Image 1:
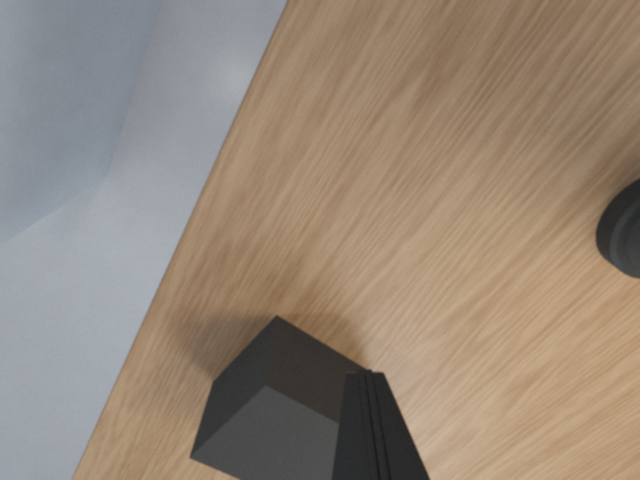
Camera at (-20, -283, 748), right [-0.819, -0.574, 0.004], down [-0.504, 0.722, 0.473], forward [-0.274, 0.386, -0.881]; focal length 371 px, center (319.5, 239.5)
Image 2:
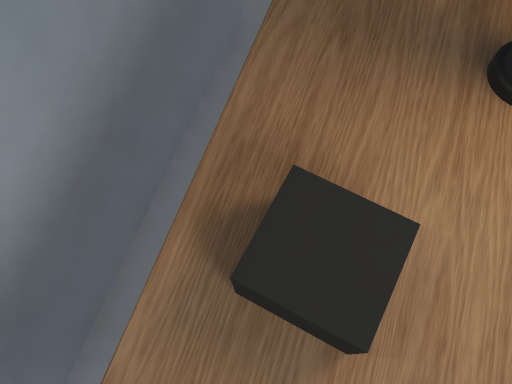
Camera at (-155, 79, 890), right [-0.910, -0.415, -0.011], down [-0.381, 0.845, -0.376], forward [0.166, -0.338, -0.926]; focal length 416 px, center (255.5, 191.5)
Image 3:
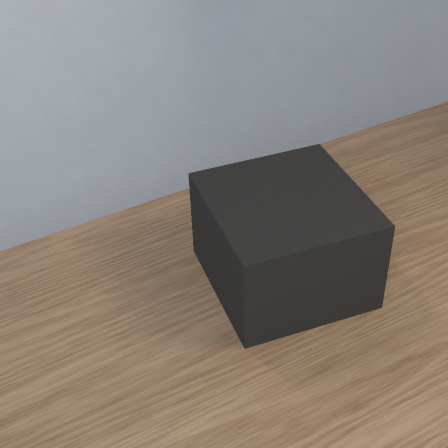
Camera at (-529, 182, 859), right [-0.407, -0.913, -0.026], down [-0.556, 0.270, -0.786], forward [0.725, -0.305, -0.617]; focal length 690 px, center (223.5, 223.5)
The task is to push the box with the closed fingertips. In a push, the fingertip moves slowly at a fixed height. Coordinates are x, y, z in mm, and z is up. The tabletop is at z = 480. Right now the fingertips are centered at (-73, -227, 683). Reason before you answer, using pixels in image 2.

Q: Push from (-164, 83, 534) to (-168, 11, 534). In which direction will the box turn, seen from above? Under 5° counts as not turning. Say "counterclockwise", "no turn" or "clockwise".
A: Center of mass: (320, 261)
Path: (268, 371) to (308, 289)
Looking along the push, its line passes 1 mm right of the center of mass.
That leaves almost no lever to turn it.
Answer: no turn
